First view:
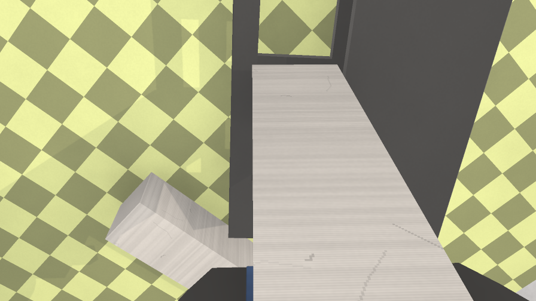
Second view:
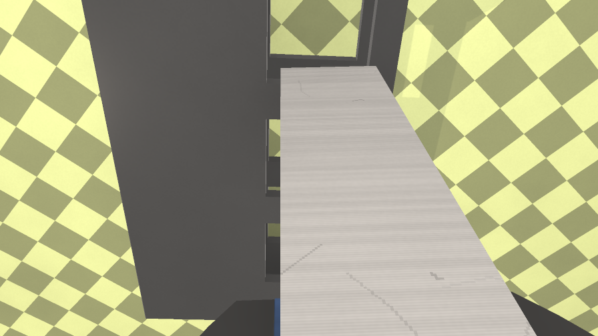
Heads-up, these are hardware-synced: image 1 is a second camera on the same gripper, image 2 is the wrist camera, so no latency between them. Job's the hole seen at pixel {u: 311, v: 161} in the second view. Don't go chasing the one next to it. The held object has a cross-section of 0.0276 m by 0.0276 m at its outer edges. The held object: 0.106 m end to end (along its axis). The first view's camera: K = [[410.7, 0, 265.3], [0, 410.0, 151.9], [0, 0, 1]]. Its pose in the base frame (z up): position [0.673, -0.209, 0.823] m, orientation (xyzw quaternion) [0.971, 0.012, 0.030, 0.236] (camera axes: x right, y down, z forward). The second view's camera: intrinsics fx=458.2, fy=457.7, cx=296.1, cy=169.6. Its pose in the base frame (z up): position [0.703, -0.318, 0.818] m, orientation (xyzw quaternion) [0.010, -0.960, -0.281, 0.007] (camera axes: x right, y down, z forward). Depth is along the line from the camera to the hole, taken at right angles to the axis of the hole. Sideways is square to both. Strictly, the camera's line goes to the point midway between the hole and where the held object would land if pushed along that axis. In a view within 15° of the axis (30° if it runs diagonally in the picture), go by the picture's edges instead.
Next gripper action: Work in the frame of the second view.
Swing the held object's rear end 3° farther from the camera, pivoting on its tip. Twist it 3° clockwise, as seen from its rear end. Move the held object 7 mm left and 23 mm farther from the camera. Then slide it straight in.
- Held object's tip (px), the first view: (293, 103)
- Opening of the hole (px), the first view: (305, 29)
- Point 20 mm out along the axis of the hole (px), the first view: (315, 42)
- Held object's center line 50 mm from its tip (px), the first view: (311, 187)
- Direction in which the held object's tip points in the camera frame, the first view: [-0.03, -0.50, 0.87]
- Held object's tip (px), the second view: (327, 111)
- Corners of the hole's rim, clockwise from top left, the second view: (266, 119), (361, 122), (351, 199), (265, 196)
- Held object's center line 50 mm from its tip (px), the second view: (348, 203)
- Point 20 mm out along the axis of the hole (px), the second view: (313, 195)
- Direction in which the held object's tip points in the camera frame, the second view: [-0.03, -0.50, 0.87]
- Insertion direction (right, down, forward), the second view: [-0.01, -0.54, 0.84]
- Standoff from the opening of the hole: 9 mm
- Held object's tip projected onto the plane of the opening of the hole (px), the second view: (325, 99)
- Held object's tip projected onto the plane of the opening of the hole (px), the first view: (290, 95)
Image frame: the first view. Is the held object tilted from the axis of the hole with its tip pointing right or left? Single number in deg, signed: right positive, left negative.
+2
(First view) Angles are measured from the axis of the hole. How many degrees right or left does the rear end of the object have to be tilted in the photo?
2° right.
